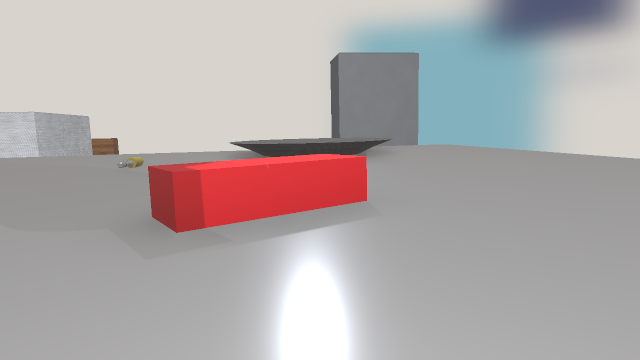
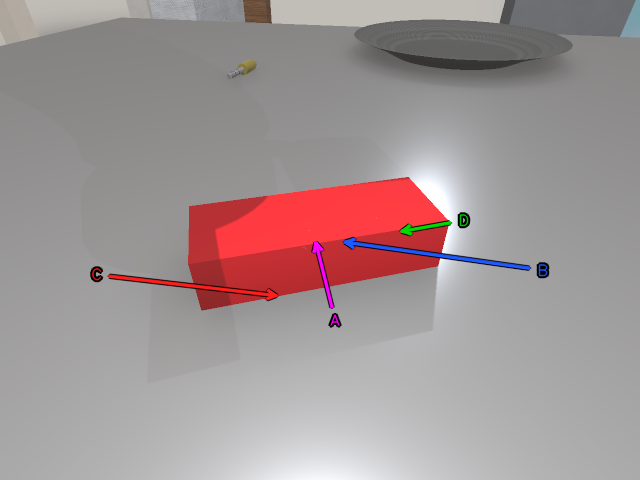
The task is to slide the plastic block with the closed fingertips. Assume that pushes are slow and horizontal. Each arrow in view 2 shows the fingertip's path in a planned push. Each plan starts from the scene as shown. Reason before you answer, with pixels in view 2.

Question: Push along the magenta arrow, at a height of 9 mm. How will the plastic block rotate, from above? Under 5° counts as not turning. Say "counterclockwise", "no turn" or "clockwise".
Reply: Center of mass: [315, 236]
Path: [331, 306] to [316, 243]
The line of the push goes through the center of mass.
That leaves almost no lever to turn it.
Answer: no turn

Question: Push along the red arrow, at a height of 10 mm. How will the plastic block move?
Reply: Center of mass: [315, 236]
Path: [109, 276] to [275, 295]
Looking along the push, its line passes 36 mm right of the center of mass.
Pushing on the right turns it counterclockwise.
Answer: It slides, and turns counterclockwise by about 20° (seen from above).
